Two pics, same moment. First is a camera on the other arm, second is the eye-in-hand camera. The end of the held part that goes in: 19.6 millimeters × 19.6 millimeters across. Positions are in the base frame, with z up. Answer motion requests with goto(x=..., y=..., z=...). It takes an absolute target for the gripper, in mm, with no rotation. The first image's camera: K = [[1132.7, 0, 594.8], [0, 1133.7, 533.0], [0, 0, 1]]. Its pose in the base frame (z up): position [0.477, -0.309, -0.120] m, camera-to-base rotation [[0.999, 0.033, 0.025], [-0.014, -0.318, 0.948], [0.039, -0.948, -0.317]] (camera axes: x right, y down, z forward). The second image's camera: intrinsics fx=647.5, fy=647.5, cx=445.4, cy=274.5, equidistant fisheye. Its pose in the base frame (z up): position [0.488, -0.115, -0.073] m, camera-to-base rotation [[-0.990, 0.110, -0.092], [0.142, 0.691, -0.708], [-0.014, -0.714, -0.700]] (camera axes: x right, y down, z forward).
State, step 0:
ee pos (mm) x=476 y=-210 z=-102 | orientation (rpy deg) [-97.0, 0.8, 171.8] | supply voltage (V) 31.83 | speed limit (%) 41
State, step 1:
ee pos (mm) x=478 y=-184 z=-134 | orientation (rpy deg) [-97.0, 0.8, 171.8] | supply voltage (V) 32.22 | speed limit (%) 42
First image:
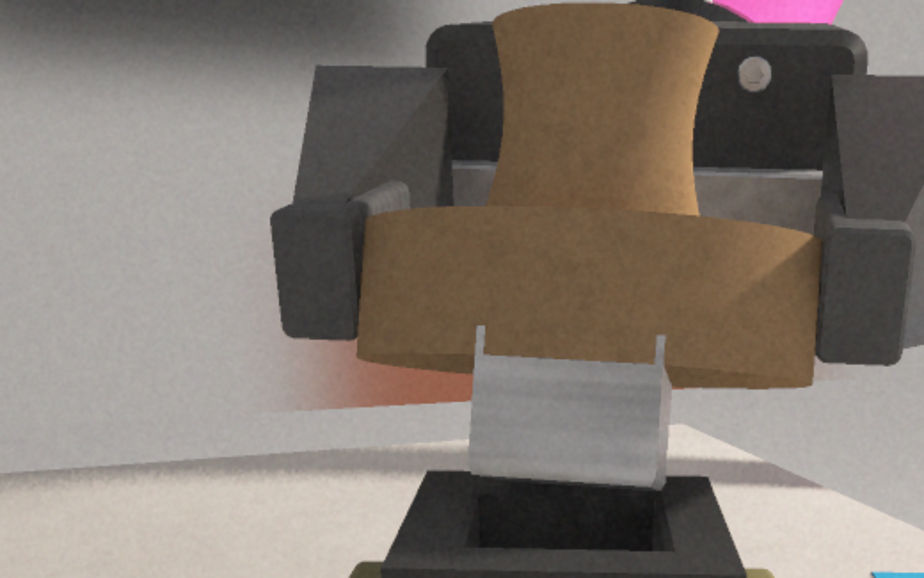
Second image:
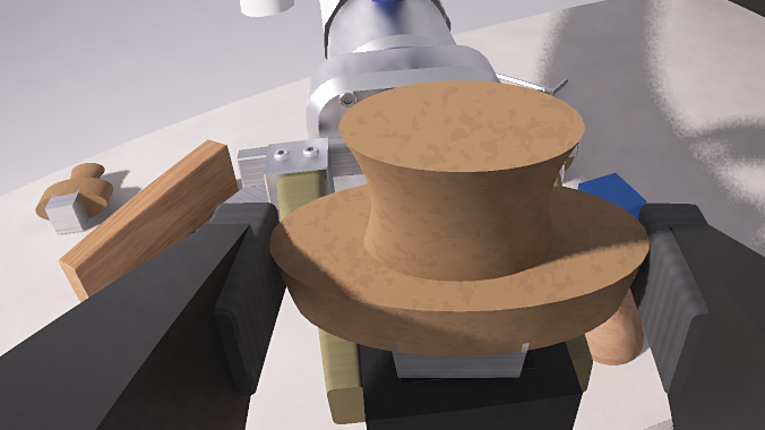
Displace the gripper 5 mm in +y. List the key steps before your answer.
Now at x=478 y=-184 z=-134
Move by x=0 y=5 z=0
x: 478 + 0 = 478
y: -184 + 5 = -179
z: -134 + 0 = -134
Answer: goto(x=478, y=-179, z=-134)
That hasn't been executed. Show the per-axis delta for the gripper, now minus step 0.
x=2 y=26 z=-32
